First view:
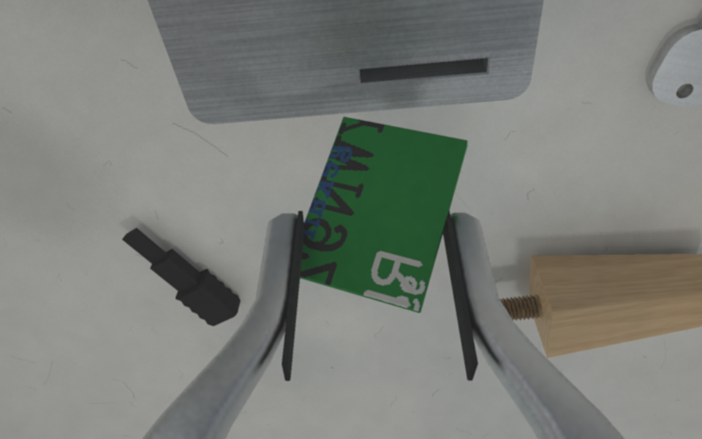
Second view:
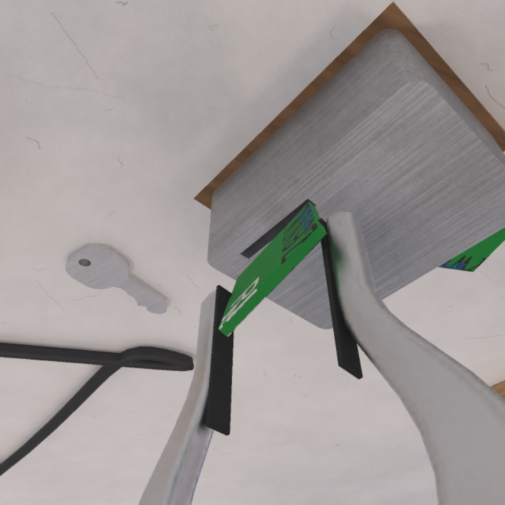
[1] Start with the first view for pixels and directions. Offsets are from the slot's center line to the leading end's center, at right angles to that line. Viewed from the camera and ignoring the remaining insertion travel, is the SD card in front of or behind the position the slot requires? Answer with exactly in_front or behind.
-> behind
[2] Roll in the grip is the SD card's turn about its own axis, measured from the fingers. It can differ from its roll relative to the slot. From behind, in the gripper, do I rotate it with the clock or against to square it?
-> with
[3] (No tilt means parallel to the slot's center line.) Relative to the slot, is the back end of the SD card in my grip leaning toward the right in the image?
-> No
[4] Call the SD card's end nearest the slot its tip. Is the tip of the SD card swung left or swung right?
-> It's swung right.
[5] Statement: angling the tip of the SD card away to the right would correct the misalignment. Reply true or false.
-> false
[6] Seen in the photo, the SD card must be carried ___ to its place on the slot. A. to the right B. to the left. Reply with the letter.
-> A
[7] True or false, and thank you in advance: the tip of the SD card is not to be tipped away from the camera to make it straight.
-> False
